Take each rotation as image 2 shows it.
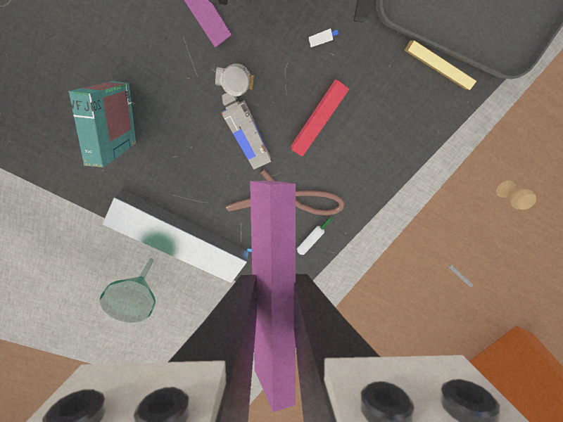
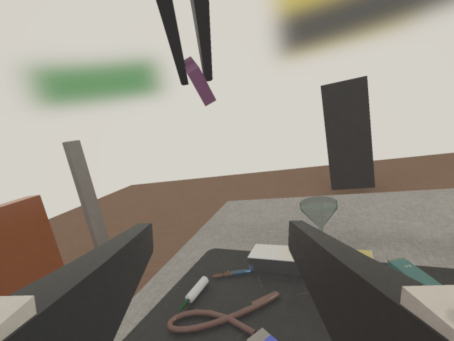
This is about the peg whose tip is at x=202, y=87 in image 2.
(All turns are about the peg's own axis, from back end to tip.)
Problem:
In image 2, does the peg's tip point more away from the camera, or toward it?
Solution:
toward
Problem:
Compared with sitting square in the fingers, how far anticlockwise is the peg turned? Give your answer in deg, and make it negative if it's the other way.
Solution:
20
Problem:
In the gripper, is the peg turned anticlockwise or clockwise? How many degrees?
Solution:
20 deg anticlockwise
